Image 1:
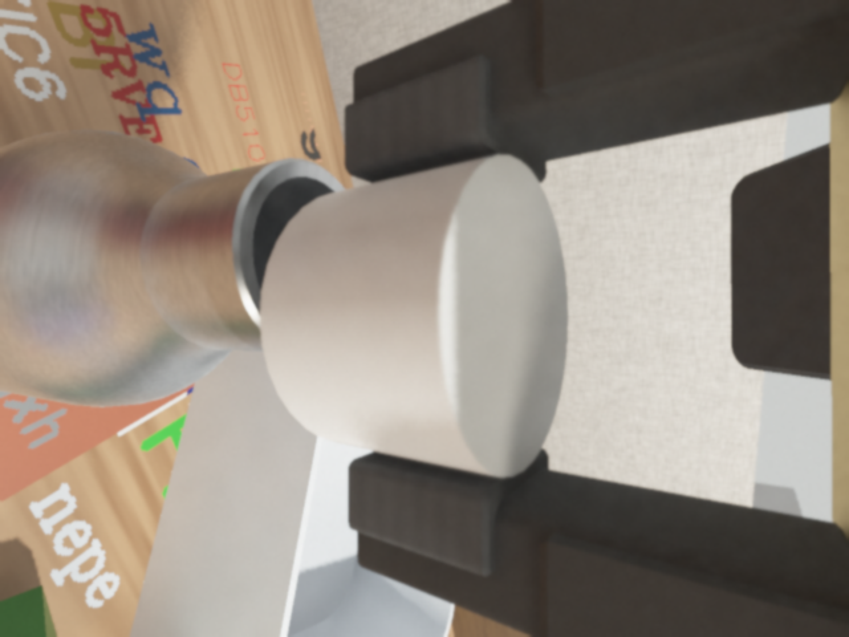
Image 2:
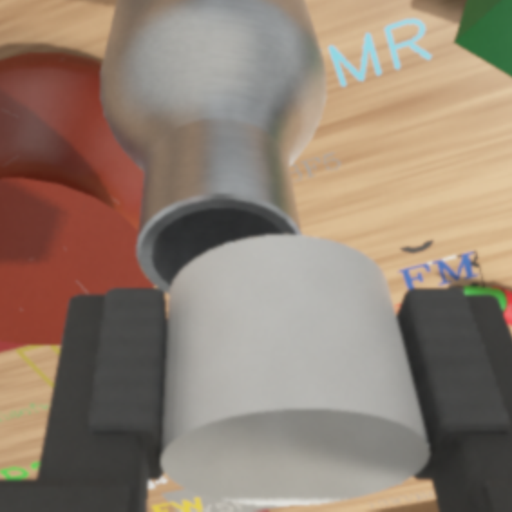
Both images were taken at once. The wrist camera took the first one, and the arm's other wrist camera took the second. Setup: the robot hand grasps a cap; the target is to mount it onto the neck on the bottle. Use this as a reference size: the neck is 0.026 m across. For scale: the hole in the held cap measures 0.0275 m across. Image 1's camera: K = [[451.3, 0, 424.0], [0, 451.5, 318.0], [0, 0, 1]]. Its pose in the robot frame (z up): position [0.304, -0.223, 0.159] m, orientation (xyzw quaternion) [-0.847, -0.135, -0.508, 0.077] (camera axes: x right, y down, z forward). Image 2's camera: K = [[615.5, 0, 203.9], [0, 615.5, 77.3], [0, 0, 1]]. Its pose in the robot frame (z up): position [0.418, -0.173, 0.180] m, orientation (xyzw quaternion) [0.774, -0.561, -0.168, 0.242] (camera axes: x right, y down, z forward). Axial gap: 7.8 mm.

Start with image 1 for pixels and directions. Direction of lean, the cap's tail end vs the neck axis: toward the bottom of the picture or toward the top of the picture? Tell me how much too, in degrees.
up, 1°

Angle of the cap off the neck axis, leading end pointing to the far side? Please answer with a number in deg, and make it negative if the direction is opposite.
+6

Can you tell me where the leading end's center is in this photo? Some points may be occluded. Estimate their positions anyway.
(364, 317)

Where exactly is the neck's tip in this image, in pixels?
(316, 258)

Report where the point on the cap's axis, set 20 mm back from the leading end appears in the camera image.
(510, 316)

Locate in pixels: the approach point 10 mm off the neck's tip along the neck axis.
(377, 253)

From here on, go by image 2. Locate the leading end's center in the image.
(277, 298)

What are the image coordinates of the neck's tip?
(220, 256)

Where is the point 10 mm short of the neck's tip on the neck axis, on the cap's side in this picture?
(222, 313)

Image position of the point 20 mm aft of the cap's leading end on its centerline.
(292, 452)

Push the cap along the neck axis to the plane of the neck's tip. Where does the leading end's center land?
(271, 254)

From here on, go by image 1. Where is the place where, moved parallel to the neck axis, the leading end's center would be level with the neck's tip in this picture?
(317, 317)

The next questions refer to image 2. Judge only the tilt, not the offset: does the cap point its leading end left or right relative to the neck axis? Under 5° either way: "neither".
neither

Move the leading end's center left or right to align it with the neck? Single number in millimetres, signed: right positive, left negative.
-7.9

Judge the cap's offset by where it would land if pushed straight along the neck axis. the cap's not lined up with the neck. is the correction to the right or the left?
to the left
